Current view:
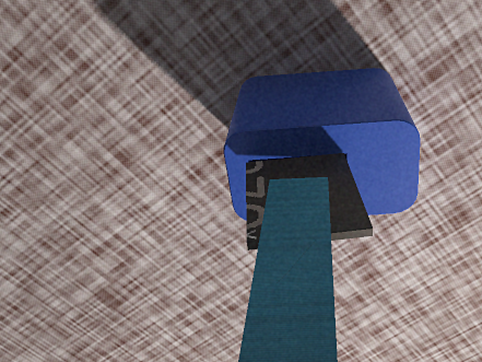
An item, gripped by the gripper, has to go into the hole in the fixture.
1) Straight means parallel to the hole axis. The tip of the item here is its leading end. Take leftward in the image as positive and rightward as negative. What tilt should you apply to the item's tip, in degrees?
-5°
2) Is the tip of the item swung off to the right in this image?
No.
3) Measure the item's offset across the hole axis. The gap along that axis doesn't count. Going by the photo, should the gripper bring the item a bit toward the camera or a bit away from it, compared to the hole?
A bit away from the camera, 0.8 mm.
